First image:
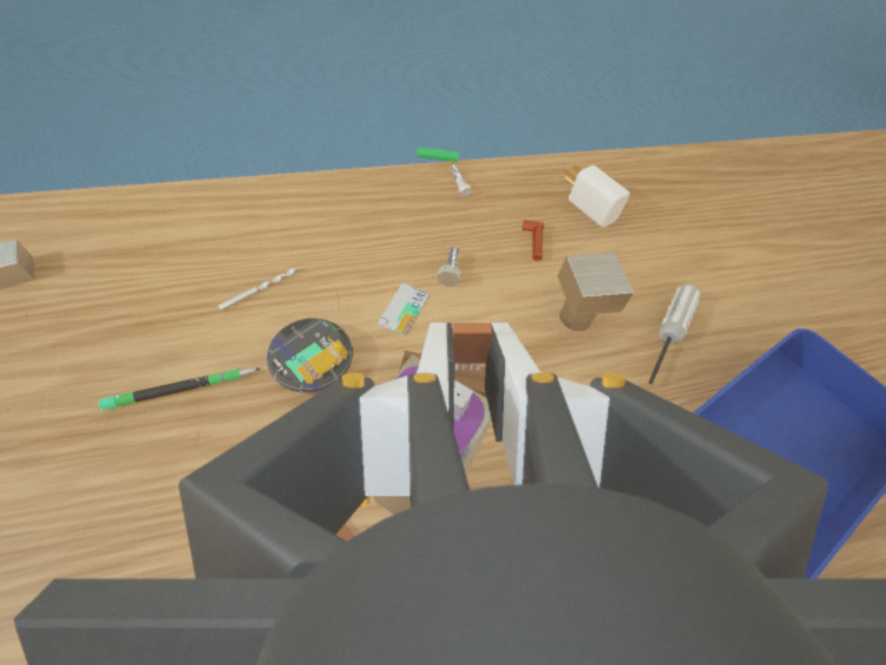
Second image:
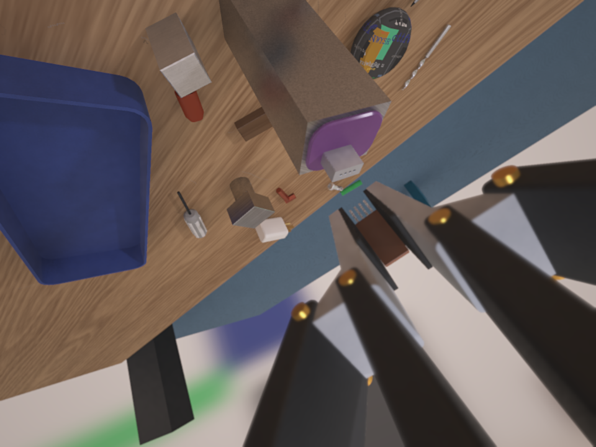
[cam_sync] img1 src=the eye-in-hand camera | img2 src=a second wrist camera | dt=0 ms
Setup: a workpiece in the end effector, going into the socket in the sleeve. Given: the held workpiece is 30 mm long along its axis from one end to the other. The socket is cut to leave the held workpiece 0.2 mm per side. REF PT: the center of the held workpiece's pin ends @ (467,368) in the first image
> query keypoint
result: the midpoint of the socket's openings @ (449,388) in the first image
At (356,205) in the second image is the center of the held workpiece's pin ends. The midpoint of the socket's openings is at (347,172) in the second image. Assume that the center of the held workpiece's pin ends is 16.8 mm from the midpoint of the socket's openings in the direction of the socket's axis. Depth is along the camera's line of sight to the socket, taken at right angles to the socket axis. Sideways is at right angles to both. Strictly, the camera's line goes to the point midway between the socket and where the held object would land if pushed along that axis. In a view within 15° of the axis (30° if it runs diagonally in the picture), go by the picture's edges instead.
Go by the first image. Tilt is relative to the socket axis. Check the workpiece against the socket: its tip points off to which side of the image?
Right

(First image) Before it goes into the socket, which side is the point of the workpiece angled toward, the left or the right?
It's angled toward the right.

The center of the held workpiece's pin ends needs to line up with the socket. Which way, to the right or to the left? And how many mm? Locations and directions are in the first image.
4.5 mm left

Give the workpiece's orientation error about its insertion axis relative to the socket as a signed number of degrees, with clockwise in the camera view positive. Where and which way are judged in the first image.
-32°

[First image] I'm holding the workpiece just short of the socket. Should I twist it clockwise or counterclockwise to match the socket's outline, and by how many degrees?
Clockwise, 32 degrees.

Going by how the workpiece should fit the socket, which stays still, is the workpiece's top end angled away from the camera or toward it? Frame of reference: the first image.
The top end is angled 7 degrees toward the camera.

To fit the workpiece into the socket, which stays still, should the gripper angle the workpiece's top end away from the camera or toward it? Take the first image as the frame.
Angle the top end 7 degrees away from the camera.
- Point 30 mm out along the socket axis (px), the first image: (458,346)
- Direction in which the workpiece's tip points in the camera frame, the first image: [0.00, 0.46, 0.89]
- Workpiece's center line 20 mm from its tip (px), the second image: (382,239)
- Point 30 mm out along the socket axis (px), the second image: (381,224)
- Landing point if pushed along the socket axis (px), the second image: (339,177)
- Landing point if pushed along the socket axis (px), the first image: (461,390)
